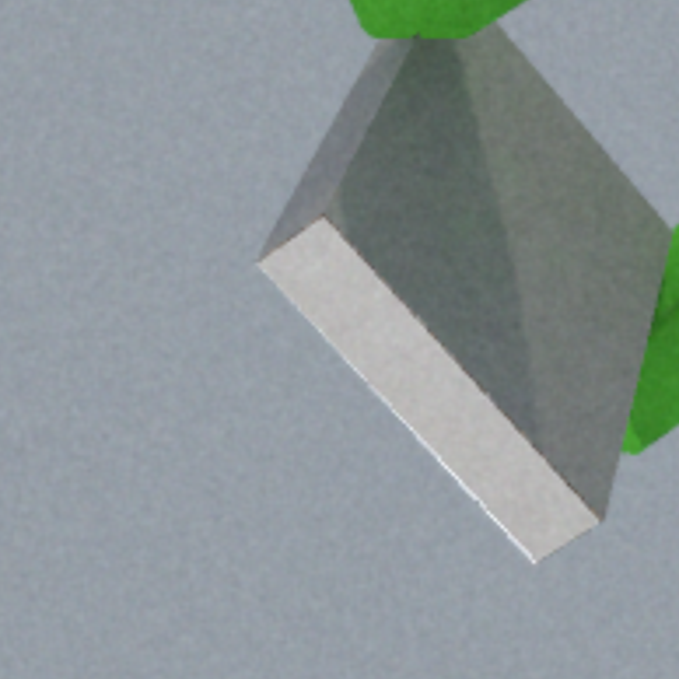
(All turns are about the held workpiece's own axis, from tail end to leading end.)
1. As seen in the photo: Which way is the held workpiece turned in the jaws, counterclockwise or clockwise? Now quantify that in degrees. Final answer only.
Counterclockwise, 19 deg
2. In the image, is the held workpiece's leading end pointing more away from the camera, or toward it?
Toward
